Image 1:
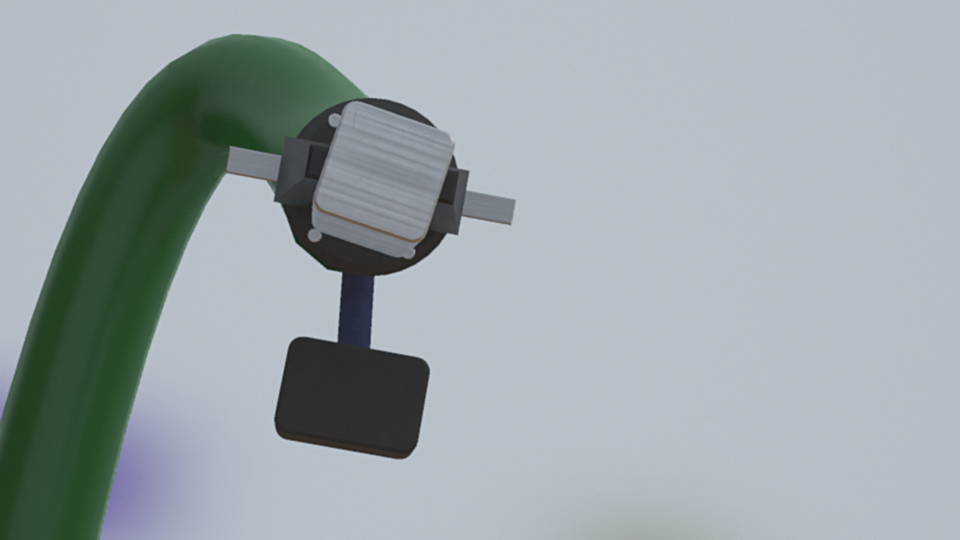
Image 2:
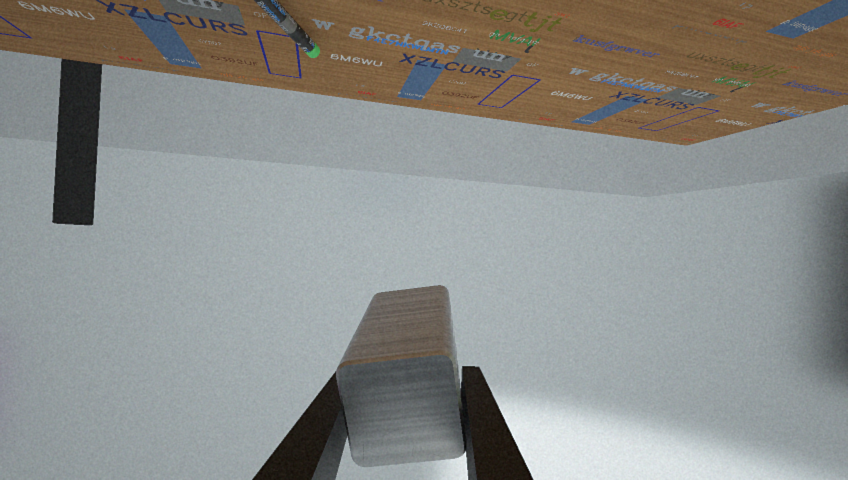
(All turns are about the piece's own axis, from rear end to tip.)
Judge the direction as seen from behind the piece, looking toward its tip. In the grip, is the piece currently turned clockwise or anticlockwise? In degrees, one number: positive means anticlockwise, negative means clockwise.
9

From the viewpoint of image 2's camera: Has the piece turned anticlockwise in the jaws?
yes

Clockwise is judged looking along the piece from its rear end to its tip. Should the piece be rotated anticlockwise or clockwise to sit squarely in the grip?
clockwise

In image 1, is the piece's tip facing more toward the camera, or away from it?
toward
